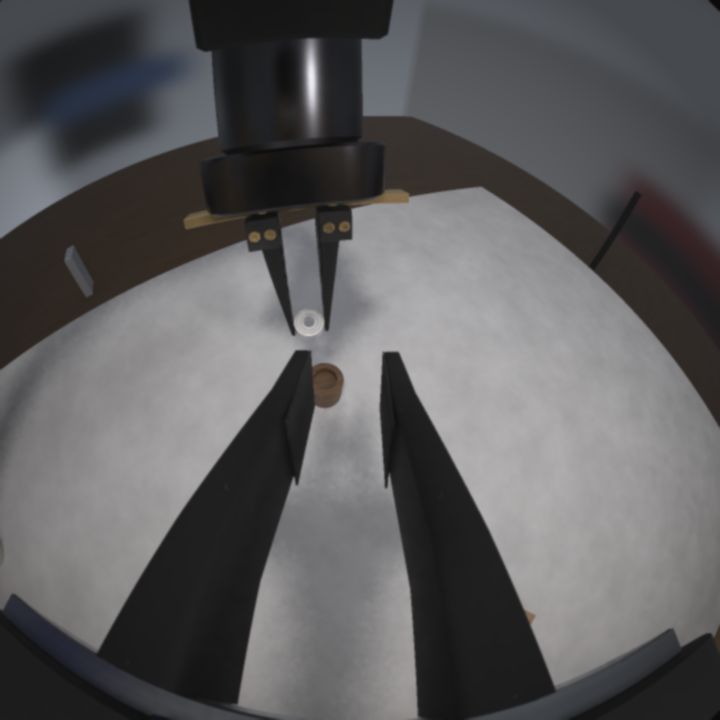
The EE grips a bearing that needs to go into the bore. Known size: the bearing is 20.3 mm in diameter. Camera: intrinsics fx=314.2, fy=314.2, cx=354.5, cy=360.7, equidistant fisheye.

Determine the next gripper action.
Swing the bearing's tail end 16° away from the camera, pivoting on its leading end. Shift the bearing 13 mm right and 5 mm toward the camera. Then guide it straight in.
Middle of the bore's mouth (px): (325, 378)
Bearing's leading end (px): (309, 325)
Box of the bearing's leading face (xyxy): [294, 311, 324, 339]
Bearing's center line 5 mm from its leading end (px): (309, 323)
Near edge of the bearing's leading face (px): (308, 339)
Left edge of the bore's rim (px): (313, 378)
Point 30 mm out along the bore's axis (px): (326, 362)
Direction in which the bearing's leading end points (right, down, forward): [-0.11, 0.23, 0.97]
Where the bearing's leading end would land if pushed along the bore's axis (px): (310, 373)
